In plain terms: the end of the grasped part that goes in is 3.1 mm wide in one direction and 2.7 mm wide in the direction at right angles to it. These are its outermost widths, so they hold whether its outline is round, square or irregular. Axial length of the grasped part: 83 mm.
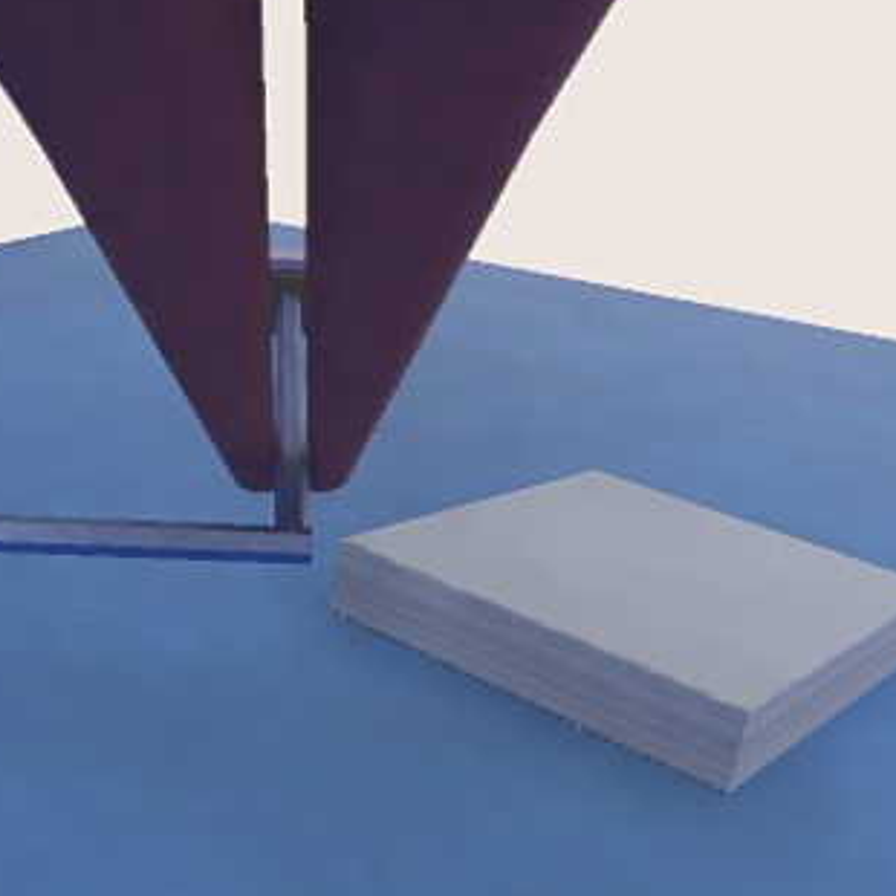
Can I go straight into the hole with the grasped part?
No. Tilt the grasped part's rear end 8° toward the top of the picture, pivoting on its leading end. Then slide it straight in.
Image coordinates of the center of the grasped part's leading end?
(288, 302)
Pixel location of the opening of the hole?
(288, 302)
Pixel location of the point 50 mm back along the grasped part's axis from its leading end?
(290, 421)
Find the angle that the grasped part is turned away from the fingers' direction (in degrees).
57°
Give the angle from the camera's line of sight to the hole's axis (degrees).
6°
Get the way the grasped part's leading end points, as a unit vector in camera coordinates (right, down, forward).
[0.00, -0.32, 0.95]
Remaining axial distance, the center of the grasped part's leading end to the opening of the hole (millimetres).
Unclear from nearly end-on: roughly 0 to 14 mm. A look from the side would settle it.
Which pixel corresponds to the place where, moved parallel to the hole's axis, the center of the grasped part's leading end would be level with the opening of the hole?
(288, 301)
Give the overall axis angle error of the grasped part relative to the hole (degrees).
8°
